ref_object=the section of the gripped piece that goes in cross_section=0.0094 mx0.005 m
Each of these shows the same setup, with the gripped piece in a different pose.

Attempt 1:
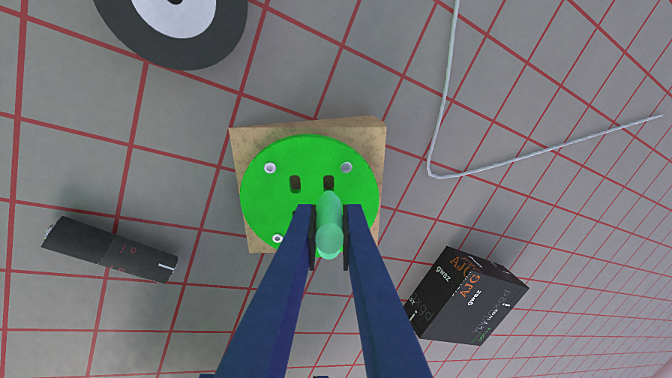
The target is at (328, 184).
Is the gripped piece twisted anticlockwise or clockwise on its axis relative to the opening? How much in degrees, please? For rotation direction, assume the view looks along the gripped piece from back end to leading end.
clockwise, 2°
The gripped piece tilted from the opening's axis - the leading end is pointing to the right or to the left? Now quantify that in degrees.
left, 1°
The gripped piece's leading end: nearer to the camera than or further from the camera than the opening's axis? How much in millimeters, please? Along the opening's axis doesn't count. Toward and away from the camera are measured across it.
further, 1.9 mm
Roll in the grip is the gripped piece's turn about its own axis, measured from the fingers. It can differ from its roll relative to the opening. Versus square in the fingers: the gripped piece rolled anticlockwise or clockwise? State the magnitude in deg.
clockwise, 2°
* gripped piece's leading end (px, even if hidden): (328, 199)

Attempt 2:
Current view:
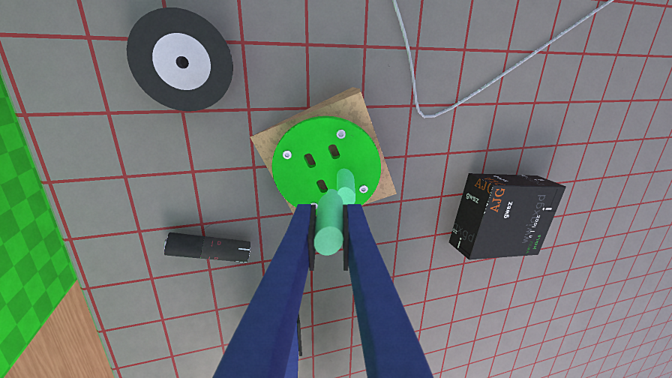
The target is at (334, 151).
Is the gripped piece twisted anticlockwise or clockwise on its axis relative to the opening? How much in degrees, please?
clockwise, 38°
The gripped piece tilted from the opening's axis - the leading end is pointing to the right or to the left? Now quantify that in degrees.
0°
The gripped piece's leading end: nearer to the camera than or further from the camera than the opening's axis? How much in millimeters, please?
nearer, 1.0 mm
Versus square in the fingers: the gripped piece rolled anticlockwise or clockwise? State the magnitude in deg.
clockwise, 16°
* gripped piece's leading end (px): (330, 197)

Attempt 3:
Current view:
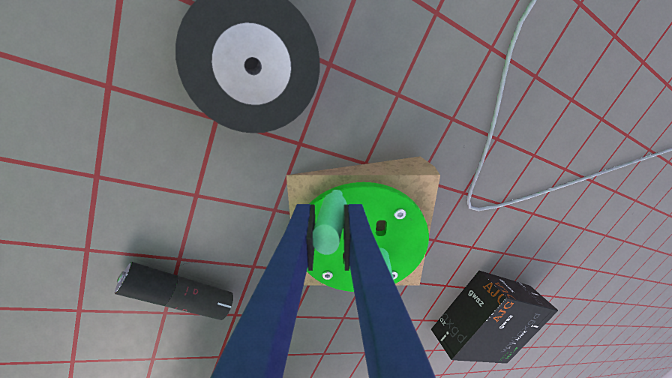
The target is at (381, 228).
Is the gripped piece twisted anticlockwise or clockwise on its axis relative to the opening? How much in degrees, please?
0°
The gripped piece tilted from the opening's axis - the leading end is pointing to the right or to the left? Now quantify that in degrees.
right, 8°
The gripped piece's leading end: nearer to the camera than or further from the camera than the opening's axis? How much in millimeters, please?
nearer, 22.7 mm
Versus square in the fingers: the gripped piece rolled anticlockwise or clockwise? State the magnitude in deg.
0°
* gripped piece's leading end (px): (337, 198)

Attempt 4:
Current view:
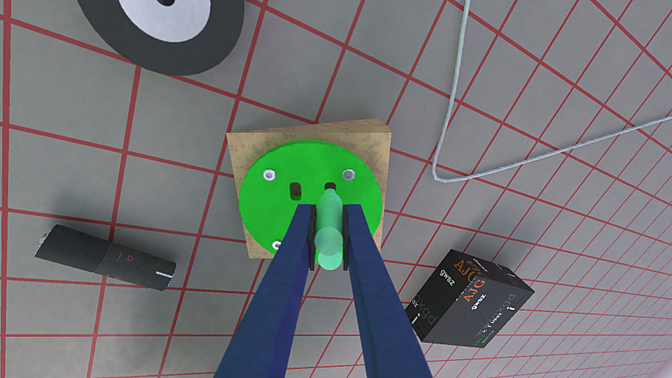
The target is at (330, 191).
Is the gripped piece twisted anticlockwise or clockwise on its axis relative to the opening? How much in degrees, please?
0°
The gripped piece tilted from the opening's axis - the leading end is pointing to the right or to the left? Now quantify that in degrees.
0°
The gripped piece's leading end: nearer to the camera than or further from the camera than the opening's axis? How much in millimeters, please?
0.0 mm
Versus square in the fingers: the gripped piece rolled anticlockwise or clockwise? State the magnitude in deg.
0°
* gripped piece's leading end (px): (330, 197)
